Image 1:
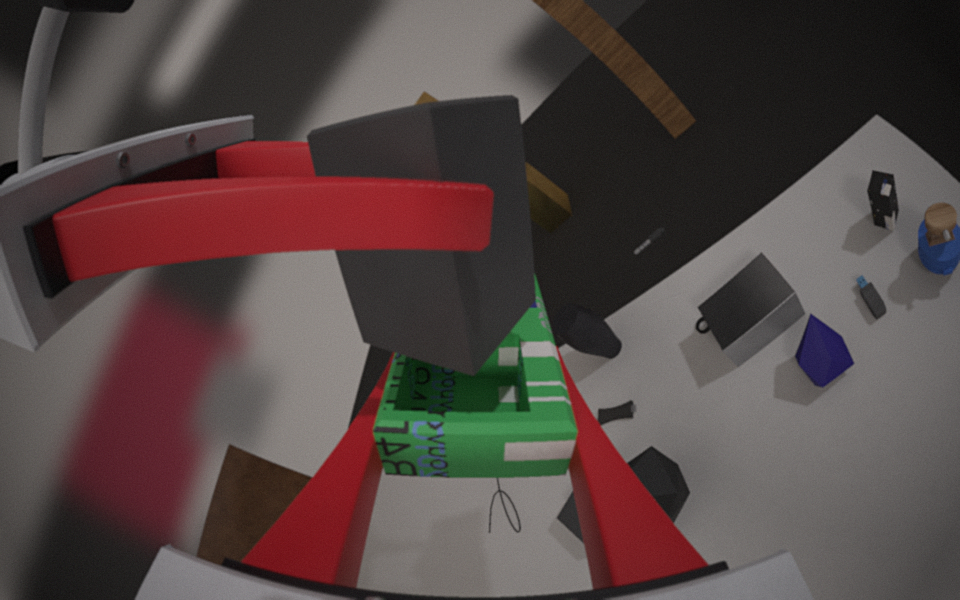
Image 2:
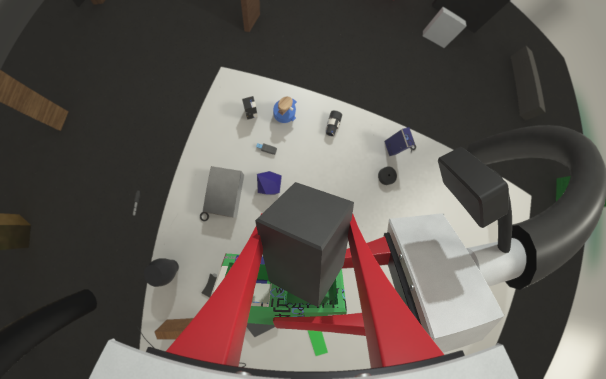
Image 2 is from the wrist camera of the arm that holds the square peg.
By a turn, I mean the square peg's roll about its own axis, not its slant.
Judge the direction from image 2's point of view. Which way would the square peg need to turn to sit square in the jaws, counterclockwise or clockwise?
Counterclockwise
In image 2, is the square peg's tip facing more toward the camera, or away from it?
Away
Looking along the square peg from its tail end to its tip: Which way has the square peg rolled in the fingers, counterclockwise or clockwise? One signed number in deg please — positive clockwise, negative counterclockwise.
30
